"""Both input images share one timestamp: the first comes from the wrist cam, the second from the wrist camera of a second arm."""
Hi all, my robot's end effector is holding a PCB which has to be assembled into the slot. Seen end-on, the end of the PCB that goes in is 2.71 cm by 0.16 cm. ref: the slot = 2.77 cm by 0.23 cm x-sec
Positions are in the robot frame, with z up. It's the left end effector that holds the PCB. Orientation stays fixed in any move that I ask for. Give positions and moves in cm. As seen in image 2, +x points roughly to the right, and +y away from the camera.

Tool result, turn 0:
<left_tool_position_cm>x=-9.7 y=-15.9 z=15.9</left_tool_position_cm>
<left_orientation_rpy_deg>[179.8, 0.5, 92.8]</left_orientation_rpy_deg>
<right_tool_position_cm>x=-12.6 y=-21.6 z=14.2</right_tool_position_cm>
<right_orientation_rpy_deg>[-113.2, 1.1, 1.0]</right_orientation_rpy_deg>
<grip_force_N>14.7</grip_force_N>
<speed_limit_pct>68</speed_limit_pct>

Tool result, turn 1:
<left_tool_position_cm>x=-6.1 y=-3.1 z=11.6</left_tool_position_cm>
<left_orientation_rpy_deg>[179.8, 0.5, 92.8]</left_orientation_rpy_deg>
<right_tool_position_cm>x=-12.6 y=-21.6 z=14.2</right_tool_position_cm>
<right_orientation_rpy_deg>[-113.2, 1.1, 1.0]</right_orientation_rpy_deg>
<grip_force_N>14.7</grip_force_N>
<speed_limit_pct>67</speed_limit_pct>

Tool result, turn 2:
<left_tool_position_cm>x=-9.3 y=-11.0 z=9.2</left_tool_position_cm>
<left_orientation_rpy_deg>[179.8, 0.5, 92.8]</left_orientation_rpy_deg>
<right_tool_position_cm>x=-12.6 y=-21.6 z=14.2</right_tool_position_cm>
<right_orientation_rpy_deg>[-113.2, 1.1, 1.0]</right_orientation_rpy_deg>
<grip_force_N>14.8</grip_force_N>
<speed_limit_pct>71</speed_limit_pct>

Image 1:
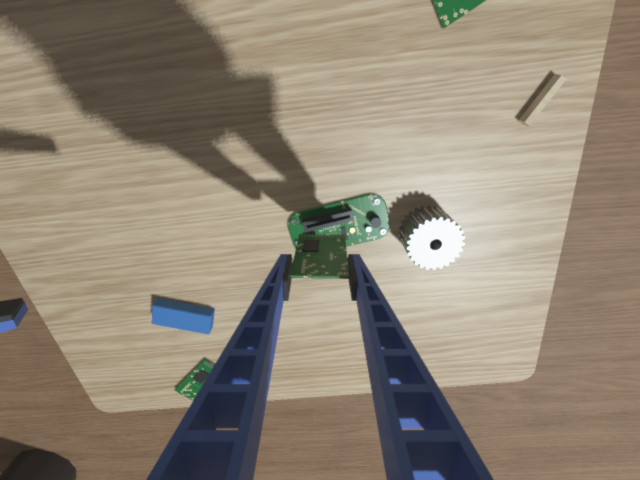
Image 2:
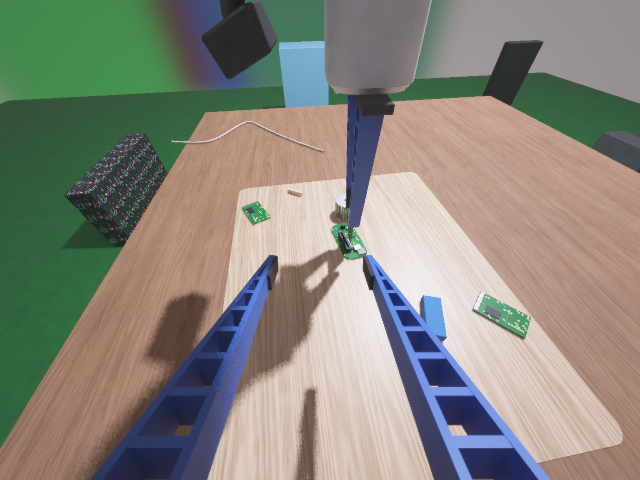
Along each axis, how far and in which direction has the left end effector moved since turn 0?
x=0.4 y=4.9 z=-6.7
